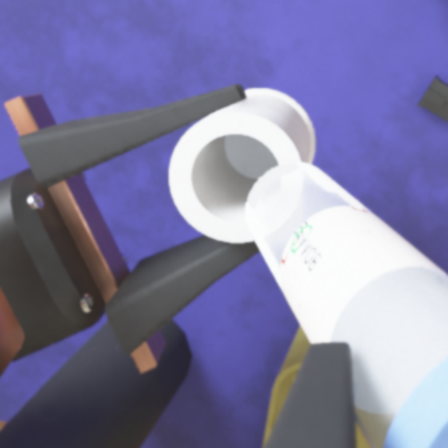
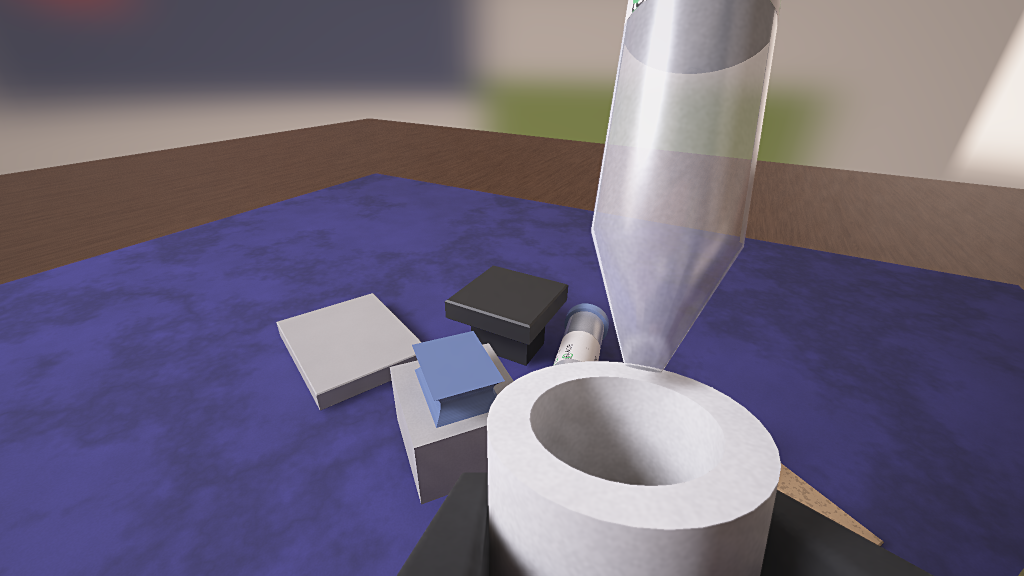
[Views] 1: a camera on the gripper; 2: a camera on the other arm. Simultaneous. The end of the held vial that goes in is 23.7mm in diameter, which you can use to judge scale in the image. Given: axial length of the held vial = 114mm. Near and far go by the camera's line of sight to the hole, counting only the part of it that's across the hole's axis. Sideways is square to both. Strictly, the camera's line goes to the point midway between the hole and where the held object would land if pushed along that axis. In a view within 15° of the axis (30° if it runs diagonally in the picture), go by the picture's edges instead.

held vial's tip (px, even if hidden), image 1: [273, 184]
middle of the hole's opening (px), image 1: [236, 177]
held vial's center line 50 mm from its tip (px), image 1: [328, 251]
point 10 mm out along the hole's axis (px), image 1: [229, 186]
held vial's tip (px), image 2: [642, 368]
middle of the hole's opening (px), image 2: [622, 419]
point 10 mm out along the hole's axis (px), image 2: [627, 356]
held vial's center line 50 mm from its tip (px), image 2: [689, 72]
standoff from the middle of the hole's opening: 3.3 mm
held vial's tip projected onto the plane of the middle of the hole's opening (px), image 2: [641, 386]
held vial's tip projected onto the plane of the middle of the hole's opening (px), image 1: [274, 181]
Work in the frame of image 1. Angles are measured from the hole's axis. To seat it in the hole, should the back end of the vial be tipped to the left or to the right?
left
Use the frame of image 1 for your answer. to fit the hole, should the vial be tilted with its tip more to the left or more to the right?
right
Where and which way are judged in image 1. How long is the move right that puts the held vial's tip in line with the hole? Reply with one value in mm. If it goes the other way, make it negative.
-10.3
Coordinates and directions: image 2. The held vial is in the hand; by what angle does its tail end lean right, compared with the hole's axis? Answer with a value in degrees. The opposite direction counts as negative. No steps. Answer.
4
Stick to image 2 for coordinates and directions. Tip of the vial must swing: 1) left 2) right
2
